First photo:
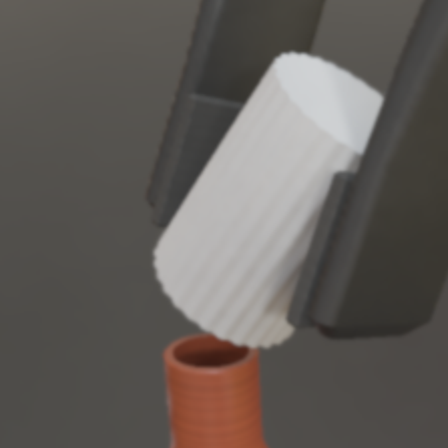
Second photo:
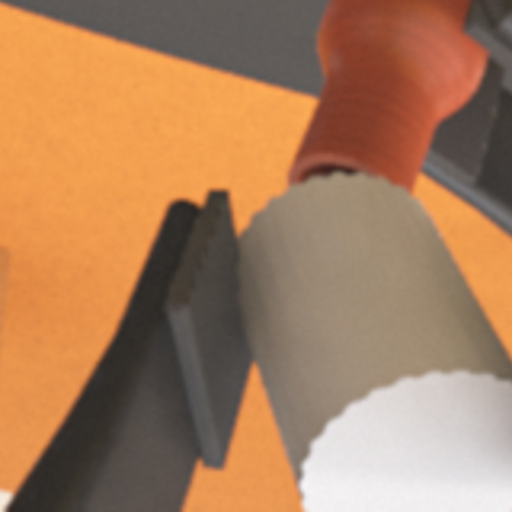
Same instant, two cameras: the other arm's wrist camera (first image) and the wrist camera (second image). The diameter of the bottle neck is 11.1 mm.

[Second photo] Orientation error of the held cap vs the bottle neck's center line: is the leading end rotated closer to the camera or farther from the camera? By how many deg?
27° farther

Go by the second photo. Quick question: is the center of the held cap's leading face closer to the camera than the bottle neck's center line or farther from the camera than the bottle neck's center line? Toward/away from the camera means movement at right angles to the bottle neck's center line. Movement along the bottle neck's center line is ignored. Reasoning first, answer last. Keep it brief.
The second photo: leading end at (335,262), bottle neck at (345,197)
The first photo: leading end at (226,286), bottle neck at (210,351)
Let g be the gap along the axis, d the offset away from the second photo's camera, and s the offset to the right in the second photo
s ≈ 1.2 mm
In the second photo it looks 5.6 mm out along the axis: 0.81 g + 0.59 d = 5.6
In the first photo it looks 2.2 mm across the axis (right is positive): -0.97 d + 0.23 s = 2.2
Solving: g = 8.4 mm, d = -2.0 mm
So: closer

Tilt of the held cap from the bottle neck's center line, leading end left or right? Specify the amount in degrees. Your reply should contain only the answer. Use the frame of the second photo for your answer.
24° left
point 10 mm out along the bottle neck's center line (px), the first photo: (206,270)
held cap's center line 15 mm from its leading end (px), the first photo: (294,189)
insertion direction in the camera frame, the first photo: [-0.01, 0.98, 0.22]
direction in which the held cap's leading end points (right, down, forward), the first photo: [-0.56, 0.74, 0.37]
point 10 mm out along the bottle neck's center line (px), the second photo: (312,284)
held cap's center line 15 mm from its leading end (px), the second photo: (383,372)
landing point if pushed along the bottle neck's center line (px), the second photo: (362,190)
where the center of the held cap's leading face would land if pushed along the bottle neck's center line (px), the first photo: (229,352)
